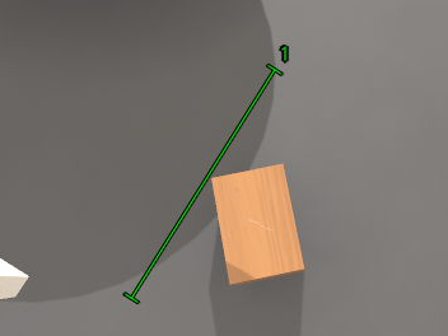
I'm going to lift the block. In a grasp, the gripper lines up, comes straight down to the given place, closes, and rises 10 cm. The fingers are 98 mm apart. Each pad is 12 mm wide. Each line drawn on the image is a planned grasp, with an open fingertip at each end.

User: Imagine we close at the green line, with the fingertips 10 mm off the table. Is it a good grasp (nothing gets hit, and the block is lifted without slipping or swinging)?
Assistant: No
